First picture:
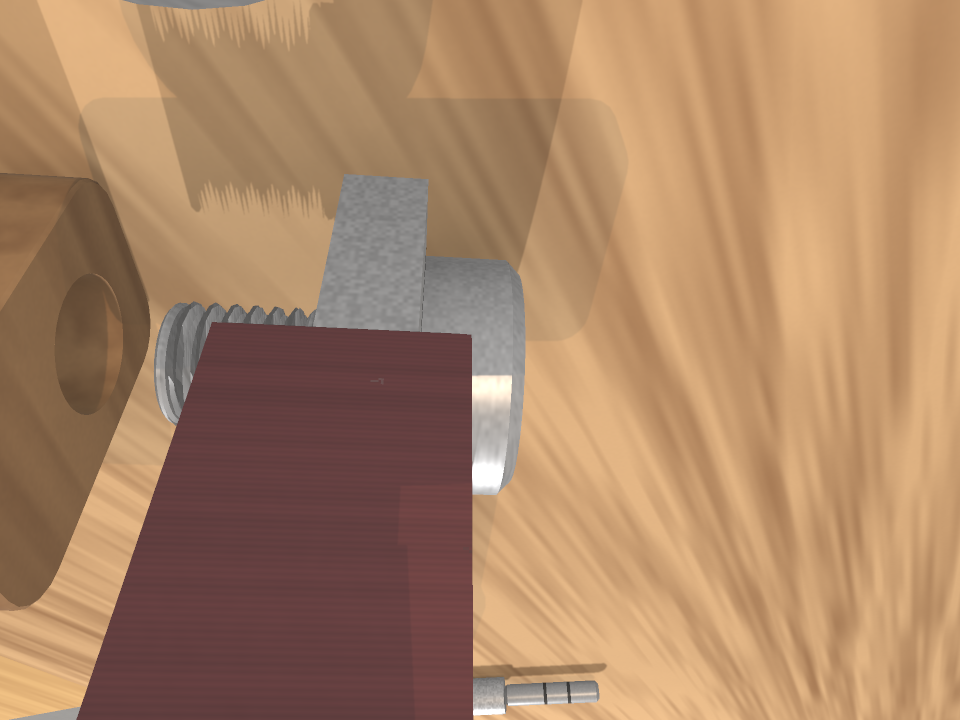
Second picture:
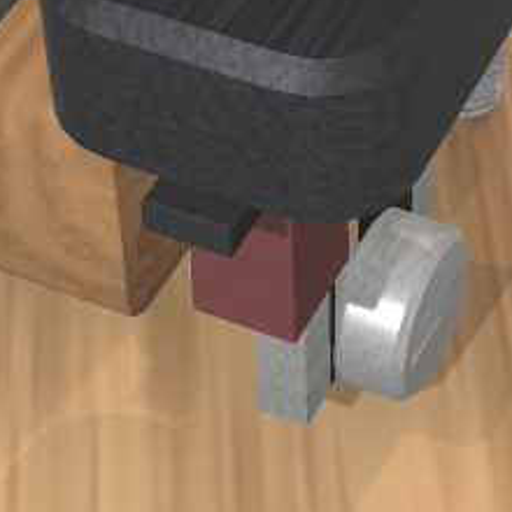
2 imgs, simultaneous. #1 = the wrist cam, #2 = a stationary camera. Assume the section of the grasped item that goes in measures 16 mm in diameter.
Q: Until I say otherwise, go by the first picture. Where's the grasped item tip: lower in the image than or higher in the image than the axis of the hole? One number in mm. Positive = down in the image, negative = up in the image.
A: 1.9

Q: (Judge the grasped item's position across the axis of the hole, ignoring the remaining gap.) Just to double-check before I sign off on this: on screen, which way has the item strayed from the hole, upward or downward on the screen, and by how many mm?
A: Downward, 1.9 mm

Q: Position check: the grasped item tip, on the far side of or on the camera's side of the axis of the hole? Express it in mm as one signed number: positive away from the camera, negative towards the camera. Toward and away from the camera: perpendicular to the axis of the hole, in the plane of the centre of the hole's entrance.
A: 1.3
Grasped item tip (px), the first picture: (176, 362)
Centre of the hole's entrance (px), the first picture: (92, 344)
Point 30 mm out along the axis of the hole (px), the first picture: (335, 355)
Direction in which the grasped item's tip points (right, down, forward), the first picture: [-1.00, -0.05, -0.07]
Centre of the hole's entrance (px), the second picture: (161, 216)
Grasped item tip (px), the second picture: (206, 239)
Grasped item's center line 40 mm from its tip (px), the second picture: (421, 312)
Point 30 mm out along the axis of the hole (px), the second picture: (318, 269)
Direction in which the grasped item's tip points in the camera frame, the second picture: [-0.90, -0.30, 0.30]
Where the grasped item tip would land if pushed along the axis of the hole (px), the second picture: (155, 222)
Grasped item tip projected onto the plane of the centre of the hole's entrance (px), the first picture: (96, 359)

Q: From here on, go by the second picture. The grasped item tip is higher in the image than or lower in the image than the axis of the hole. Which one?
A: Lower
